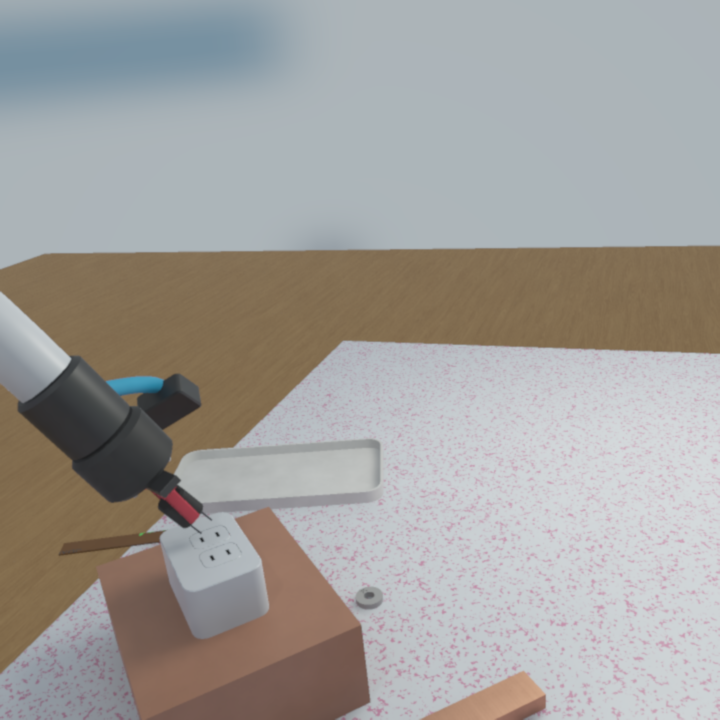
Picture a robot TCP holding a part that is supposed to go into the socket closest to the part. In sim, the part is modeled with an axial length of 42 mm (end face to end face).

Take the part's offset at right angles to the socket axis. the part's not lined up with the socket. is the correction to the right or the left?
to the right
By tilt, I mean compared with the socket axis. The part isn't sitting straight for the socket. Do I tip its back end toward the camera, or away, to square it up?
Away
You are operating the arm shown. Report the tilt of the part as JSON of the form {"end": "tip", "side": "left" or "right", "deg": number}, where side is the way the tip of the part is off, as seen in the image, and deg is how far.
{"end": "tip", "side": "right", "deg": 32}
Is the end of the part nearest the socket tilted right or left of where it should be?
right
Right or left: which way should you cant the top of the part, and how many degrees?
Right, 32 degrees
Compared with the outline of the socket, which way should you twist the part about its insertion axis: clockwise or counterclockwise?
Twist it clockwise.
